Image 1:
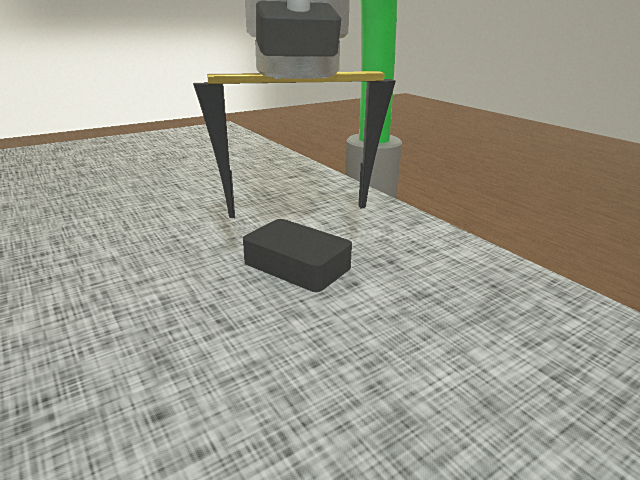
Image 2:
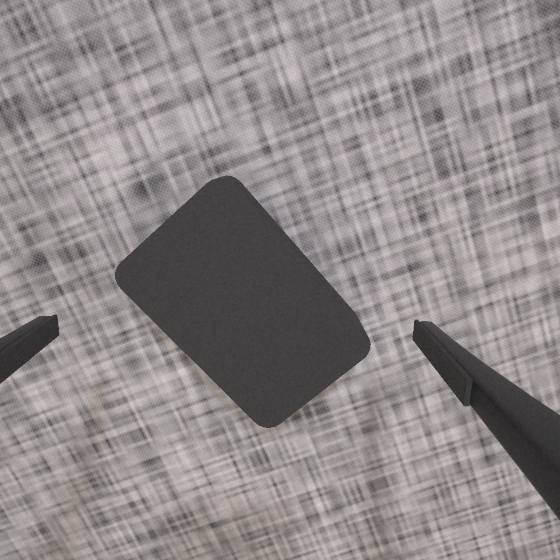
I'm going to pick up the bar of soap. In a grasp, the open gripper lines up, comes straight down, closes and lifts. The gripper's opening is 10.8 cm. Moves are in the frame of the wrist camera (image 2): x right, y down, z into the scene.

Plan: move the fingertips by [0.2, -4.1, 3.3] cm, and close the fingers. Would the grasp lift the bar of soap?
No

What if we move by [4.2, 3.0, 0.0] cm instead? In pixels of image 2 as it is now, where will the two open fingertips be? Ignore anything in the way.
[197, 422] and [549, 425]

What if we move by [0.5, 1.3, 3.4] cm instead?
[115, 351] and [399, 354]

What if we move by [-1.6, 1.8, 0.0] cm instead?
[4, 384] and [359, 388]

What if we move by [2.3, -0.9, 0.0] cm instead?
[134, 294] and [487, 300]

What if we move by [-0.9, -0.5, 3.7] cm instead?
[82, 301] and [361, 305]

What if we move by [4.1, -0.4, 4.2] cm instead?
[214, 303] and [485, 307]

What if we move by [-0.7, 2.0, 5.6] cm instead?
[106, 357] and [359, 360]

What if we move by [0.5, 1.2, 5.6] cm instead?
[134, 339] and [386, 343]
